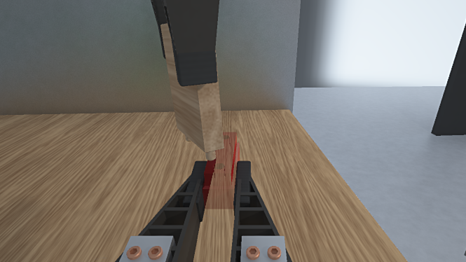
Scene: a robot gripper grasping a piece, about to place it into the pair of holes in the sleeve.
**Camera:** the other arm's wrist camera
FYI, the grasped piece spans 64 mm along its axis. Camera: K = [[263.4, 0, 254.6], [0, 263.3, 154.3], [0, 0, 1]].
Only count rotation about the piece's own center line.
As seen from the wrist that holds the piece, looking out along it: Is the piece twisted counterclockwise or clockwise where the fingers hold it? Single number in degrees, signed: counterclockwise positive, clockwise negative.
9

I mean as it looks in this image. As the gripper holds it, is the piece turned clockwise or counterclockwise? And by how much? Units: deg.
9° counterclockwise

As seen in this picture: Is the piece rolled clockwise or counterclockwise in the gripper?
counterclockwise

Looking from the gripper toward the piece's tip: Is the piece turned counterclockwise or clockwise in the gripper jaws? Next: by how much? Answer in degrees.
9° counterclockwise

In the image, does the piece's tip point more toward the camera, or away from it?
away
